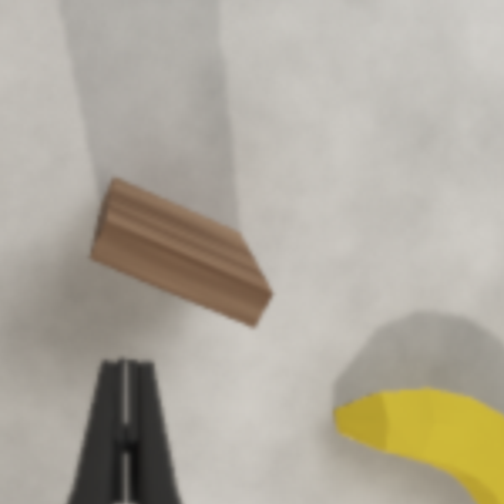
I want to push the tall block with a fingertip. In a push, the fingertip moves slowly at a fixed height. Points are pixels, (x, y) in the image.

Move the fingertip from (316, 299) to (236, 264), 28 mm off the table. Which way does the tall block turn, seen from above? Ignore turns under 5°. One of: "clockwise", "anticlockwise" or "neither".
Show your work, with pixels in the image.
In the image, it goes mostly left.
The center of mass is at (176, 243). Projected to the push's height, it's at (174, 237).
The push's line passes through the center of mass.
Pushing left, through the center of mass, slides it with almost no turn.
Answer: neither
